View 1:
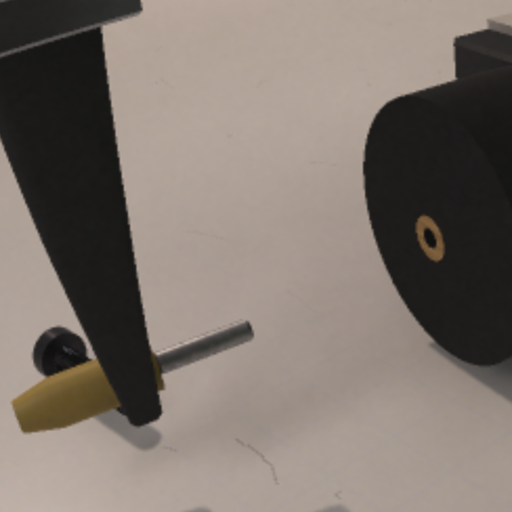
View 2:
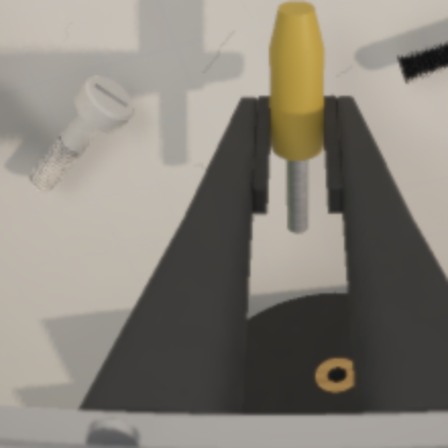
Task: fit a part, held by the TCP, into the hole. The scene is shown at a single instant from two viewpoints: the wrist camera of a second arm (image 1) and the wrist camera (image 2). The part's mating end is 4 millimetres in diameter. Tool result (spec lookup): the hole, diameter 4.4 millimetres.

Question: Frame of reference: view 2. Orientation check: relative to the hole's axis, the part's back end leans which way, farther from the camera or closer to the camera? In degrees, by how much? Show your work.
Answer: If it were straight, the part would be seen about 49° from end-on
It's seen about 52° from end-on
Its back end leans 52 - 49 = 3° farther from the camera, so its tip points closer to the camera
Final answer: 3 degrees farther
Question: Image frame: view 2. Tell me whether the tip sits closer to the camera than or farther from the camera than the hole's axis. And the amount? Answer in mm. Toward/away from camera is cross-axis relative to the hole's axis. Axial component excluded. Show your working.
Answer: View 2: tip at (297, 229), hole at (337, 374)
View 1: tip at (250, 328), hole at (430, 238)
Let g be the gap along the axis, d the offset away from view 2's camera, and s the offset to the right in view 2
s ≈ -2.5 mm
In view 2 it looks 27.5 mm out along the axis: 0.63 g + 0.78 d + 0.01 s = 27.5
In view 1 it looks 3.2 mm across the axis (down is positive): 0.91 d - 0.42 s = 3.2
Solving: g = 40.8 mm, d = 2.4 mm
Final answer: 2.4 mm farther
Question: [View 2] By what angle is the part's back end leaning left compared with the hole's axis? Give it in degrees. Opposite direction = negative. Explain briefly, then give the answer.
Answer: Tip at (297, 229)
30 mm back along its center line: (296, 85)
If it were straight, that would be at (272, 92)
The difference has a component of 25.5 px right
At about 6.09 px/mm, that's 25.5 / 6.09 = 4.2 mm
Its back end leans asin(4.2 / 30) = 8° that way, so its tip points left
Final answer: -8
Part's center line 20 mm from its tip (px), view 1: (145, 368)
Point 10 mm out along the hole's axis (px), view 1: (386, 255)
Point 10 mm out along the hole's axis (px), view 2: (331, 344)
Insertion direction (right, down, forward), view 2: [0.14, 0.82, 0.55]
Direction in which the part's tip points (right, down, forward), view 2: [0.01, 0.86, 0.50]
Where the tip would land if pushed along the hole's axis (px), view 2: (324, 368)
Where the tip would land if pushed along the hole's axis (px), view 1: (439, 252)
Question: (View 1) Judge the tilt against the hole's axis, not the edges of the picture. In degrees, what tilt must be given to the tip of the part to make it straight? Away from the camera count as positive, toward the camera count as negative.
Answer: +8°
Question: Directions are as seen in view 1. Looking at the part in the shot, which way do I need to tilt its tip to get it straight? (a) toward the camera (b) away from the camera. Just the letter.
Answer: b
